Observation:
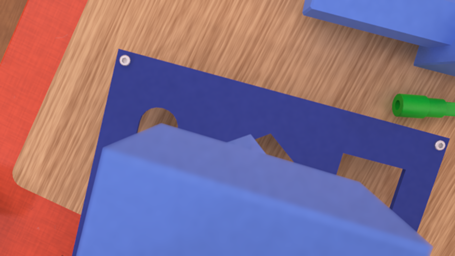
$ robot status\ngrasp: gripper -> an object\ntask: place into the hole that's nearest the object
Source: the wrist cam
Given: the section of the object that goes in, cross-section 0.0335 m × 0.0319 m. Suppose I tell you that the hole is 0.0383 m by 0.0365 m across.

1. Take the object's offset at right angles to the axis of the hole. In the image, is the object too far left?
Yes
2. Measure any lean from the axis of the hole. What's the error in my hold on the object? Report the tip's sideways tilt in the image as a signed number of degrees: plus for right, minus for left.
5°
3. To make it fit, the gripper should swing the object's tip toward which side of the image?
Left
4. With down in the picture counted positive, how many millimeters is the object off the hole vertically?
-9 mm
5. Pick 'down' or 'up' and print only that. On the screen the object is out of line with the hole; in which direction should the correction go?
down
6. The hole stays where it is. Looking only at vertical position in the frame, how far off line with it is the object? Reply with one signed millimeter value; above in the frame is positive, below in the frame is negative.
+9 mm
